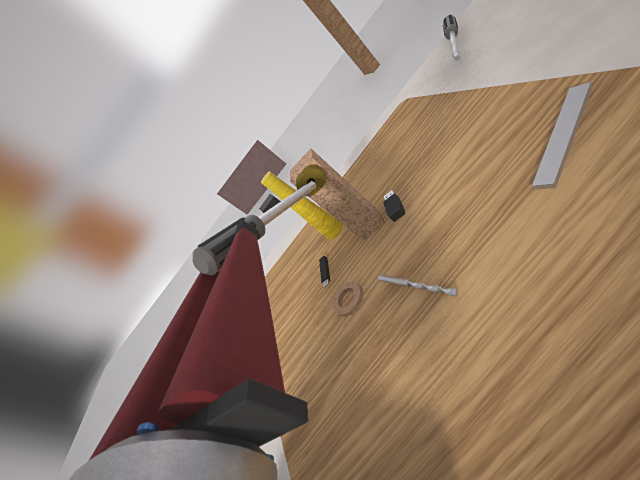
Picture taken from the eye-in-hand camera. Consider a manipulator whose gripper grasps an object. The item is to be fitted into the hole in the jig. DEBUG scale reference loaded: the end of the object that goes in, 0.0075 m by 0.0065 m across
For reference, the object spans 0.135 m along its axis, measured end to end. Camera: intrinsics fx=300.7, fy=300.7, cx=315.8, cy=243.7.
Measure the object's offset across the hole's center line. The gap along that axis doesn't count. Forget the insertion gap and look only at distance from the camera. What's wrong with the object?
Too close to the camera.
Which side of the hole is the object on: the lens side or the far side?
the lens side
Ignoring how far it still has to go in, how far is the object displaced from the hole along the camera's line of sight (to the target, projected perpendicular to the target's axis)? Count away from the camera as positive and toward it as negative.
-3 mm
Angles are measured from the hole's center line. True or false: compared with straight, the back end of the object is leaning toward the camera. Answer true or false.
true
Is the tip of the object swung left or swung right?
It's swung right.
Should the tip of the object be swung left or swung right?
It should be swung left.
